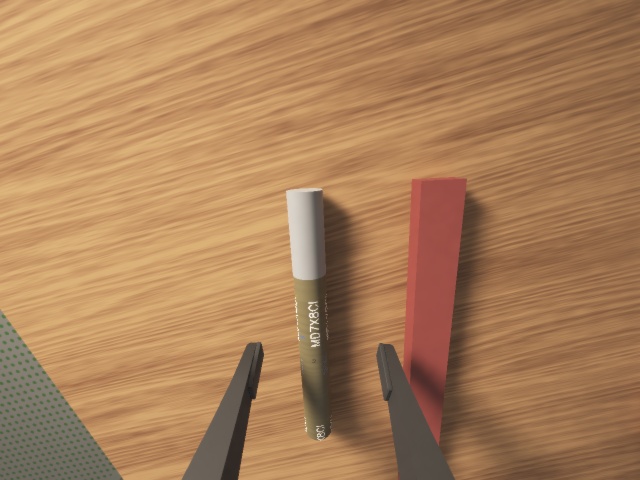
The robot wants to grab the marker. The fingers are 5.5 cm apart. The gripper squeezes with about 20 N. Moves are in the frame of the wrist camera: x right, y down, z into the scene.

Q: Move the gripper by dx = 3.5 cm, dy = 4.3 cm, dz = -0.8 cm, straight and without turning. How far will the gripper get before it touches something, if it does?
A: All the way

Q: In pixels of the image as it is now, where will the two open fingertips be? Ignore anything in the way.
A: [336, 451] and [459, 453]

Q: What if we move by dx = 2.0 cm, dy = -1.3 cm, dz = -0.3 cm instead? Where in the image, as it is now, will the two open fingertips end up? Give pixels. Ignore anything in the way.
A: [304, 323] and [421, 324]

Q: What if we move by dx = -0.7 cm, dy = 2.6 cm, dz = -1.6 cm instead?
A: [238, 425] and [369, 426]

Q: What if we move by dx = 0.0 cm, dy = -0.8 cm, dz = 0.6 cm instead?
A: [265, 326] and [374, 327]

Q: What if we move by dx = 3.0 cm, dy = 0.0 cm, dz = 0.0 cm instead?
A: [325, 347] and [440, 349]

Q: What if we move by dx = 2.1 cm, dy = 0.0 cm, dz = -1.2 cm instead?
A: [304, 359] and [431, 360]

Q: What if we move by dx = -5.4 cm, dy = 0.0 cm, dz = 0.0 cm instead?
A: [151, 347] and [265, 349]
